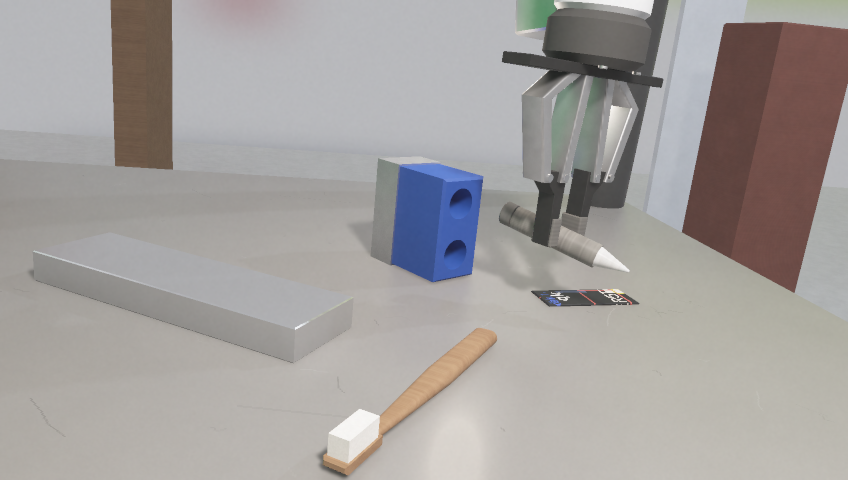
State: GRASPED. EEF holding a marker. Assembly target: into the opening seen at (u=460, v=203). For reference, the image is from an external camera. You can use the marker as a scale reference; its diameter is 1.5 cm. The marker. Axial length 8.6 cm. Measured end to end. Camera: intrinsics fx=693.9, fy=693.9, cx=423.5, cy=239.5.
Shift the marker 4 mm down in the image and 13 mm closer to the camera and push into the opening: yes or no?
No. Tilt the marker's back end 7° up in the image and 22° closer to the camera, pivoting on its leading end. Then make that move, and slide it straight in.
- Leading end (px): [504, 211]
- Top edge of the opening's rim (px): [465, 188]
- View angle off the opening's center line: 47°
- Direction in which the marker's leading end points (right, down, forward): [-0.82, -0.43, 0.39]
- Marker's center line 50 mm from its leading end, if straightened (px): [566, 231]
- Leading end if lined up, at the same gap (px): [489, 213]
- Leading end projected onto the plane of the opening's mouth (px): [475, 202]
